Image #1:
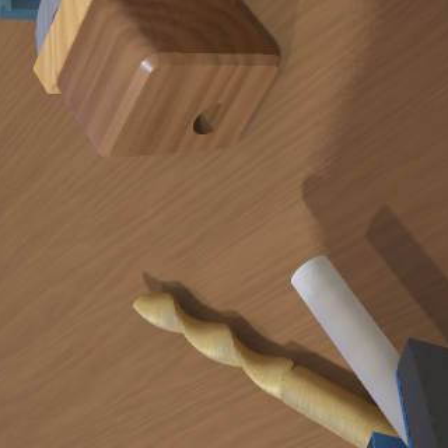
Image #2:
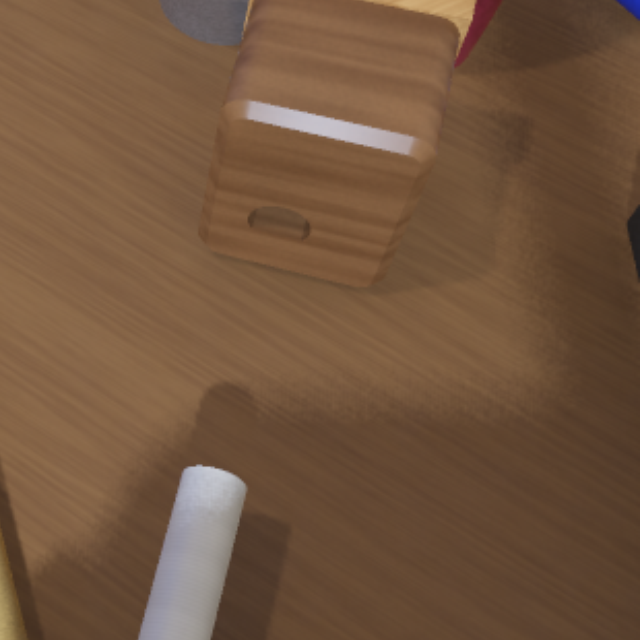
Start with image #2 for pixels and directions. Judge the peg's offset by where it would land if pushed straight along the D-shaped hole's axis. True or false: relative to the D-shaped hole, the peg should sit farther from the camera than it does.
True
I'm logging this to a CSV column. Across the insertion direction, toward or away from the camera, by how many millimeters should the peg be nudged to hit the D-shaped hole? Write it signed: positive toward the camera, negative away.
-3.5
